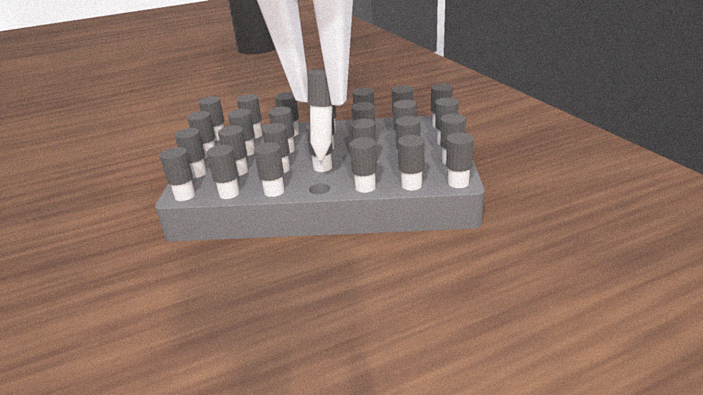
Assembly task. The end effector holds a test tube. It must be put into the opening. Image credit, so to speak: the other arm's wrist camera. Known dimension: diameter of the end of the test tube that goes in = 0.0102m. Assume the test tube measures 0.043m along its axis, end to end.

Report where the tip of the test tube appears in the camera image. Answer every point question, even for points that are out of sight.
(320, 159)
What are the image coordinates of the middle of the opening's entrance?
(319, 188)
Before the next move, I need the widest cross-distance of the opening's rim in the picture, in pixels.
21 px
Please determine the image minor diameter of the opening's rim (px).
11 px
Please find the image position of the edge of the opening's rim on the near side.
(320, 194)
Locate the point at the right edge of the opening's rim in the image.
(330, 187)
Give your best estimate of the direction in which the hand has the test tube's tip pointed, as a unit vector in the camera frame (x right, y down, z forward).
[-0.03, 0.90, 0.44]
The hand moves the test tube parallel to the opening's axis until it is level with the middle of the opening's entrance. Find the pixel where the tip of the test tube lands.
(323, 183)
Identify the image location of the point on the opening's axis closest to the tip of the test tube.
(316, 164)
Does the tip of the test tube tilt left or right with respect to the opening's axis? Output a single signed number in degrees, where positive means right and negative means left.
-6
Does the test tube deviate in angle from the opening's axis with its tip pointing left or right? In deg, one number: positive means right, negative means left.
-6
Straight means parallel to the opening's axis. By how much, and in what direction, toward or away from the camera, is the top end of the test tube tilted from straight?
5° away from the camera
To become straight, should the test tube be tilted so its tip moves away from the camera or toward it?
It should be tilted so its tip moves away from the camera.
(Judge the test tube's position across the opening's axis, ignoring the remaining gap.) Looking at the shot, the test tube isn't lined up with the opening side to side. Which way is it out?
Right
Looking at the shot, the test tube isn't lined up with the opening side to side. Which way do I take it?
Left
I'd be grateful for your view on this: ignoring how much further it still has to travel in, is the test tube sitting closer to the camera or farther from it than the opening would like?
farther
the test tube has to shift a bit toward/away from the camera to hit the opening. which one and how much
toward, 4.7 mm
